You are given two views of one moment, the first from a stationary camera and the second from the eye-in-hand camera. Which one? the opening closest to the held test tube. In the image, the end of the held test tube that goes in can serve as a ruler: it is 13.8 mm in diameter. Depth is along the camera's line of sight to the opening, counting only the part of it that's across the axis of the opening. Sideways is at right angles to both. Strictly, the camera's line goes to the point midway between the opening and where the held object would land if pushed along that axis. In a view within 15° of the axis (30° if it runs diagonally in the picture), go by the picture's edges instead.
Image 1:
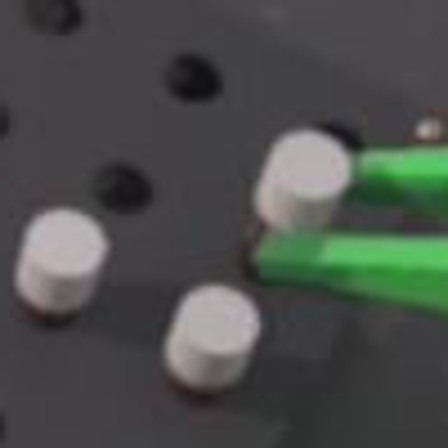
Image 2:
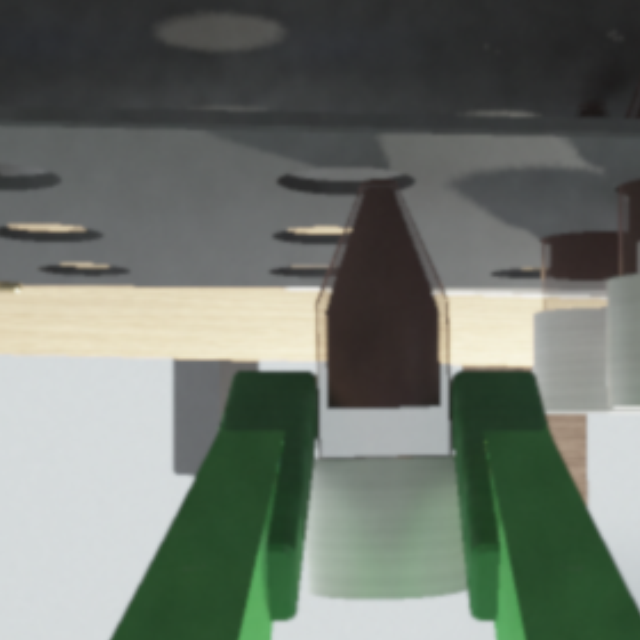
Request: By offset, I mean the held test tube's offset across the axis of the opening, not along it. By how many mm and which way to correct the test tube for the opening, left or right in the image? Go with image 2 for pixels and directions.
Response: 3.4 mm left
